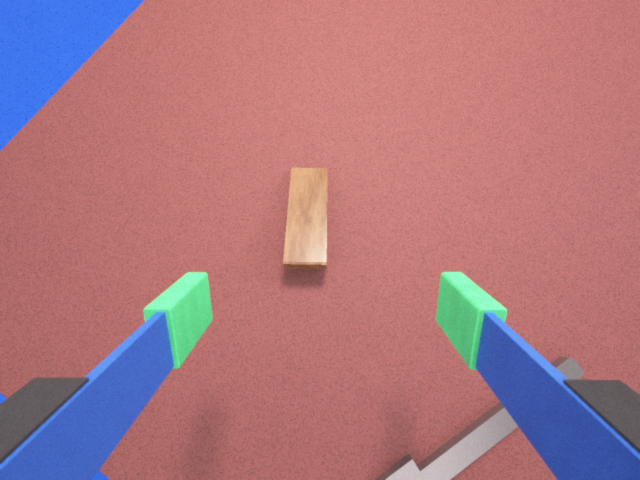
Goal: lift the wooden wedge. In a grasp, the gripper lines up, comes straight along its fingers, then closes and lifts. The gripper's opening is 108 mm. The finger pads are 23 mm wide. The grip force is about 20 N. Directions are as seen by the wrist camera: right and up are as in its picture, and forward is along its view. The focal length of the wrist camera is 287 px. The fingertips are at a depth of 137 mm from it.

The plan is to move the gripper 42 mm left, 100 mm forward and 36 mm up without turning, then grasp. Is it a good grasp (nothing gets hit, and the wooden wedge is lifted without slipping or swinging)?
Yes.

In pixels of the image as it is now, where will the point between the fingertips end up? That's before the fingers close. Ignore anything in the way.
(270, 229)

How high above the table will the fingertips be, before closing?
16 mm

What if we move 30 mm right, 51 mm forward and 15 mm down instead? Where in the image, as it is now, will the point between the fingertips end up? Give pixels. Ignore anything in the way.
(368, 304)

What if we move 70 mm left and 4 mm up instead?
(176, 288)
